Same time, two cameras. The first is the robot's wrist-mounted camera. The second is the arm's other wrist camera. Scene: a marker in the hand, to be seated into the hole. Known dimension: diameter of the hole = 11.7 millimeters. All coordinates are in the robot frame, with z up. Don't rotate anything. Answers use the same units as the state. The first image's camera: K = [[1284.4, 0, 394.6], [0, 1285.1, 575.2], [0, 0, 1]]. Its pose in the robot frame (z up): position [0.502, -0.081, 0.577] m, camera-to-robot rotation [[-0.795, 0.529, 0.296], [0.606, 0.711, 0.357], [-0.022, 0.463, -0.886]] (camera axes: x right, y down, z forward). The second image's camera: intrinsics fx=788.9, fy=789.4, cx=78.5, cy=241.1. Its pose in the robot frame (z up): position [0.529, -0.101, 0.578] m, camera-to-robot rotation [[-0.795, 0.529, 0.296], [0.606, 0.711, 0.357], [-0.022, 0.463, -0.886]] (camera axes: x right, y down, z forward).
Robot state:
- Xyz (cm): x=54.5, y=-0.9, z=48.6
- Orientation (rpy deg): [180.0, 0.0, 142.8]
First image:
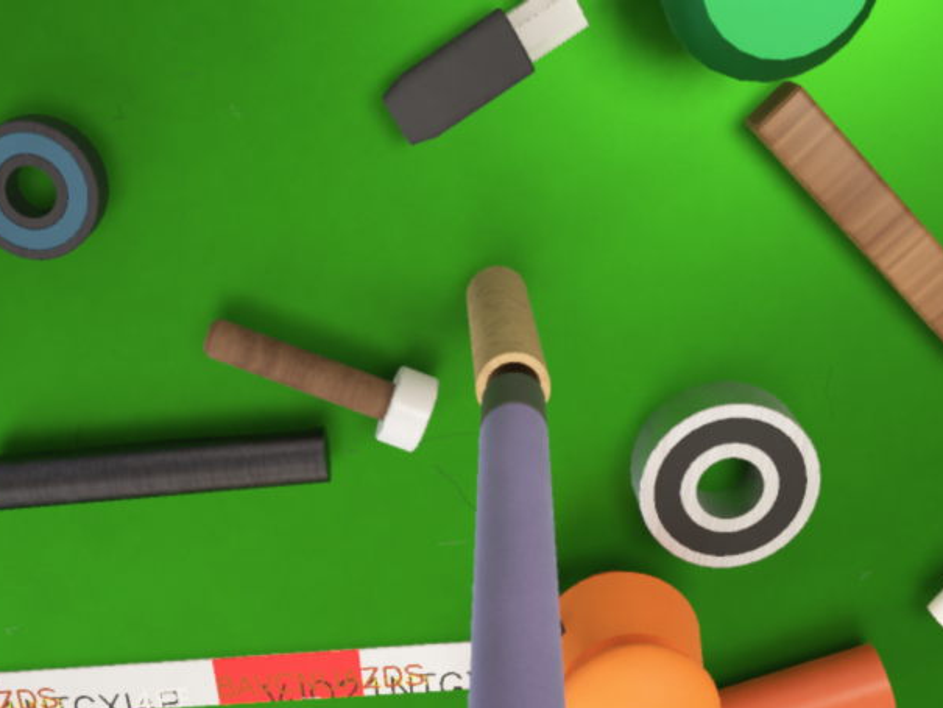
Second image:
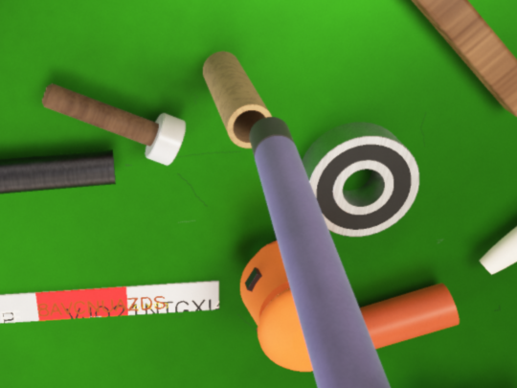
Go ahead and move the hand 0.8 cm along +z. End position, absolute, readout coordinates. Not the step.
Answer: x=54.5, y=-0.9, z=49.4

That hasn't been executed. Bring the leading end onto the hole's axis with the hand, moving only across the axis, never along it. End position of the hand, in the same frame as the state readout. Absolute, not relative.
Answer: x=55.0, y=0.2, z=48.6
